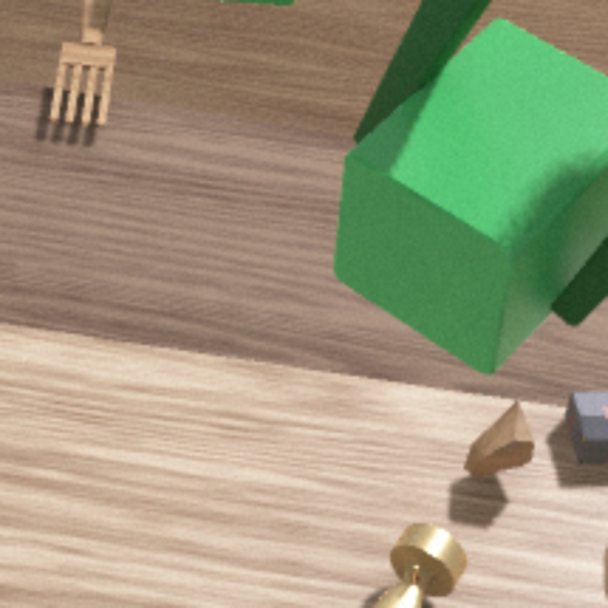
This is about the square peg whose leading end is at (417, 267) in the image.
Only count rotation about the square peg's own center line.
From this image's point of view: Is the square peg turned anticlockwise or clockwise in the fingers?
anticlockwise

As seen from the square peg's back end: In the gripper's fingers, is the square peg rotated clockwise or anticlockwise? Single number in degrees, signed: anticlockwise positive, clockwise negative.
-15.2
